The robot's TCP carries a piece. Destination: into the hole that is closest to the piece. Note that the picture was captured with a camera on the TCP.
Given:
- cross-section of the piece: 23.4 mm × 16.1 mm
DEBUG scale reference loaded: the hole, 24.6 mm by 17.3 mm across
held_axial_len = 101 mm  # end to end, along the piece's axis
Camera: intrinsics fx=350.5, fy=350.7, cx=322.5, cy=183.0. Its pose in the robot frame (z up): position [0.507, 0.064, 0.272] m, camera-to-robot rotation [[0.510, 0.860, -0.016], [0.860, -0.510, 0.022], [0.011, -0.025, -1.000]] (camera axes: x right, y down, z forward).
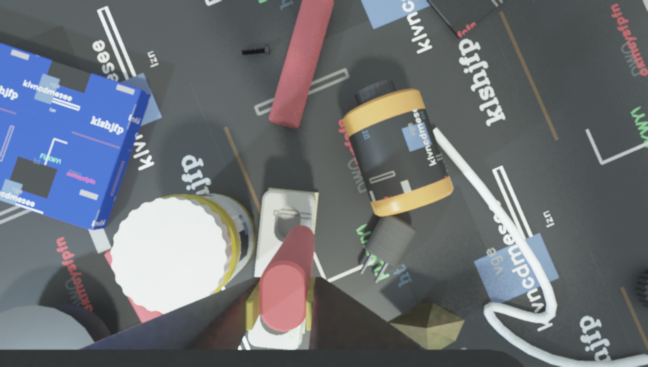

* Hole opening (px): (287, 224)
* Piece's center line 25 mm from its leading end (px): (298, 251)
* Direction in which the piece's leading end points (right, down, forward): [0.00, 0.00, 1.00]
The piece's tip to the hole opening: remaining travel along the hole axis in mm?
Unclear when looking along the axis: probably 0 to 25 mm. A look from the side would settle it.
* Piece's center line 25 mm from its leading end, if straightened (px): (299, 250)
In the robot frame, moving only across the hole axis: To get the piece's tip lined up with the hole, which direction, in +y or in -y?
-y
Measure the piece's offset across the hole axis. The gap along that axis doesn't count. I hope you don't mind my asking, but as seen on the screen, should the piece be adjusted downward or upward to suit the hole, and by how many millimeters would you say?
Upward, 10.2 mm
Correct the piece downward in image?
No
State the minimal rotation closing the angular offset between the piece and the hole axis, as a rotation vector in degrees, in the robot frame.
[-1, -1, 0]
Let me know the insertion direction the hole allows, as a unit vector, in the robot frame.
[0.00, 0.00, -1.00]
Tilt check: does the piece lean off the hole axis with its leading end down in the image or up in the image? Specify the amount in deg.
1° up
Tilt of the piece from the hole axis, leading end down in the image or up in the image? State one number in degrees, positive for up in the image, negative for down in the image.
1
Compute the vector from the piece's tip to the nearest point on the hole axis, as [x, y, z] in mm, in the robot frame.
[-14.1, -3.7, 0.0]
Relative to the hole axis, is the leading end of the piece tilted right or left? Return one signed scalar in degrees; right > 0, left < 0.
0
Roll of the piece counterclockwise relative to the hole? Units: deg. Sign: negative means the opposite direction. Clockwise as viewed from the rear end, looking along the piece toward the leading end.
6
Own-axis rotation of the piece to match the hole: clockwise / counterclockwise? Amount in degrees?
6° clockwise
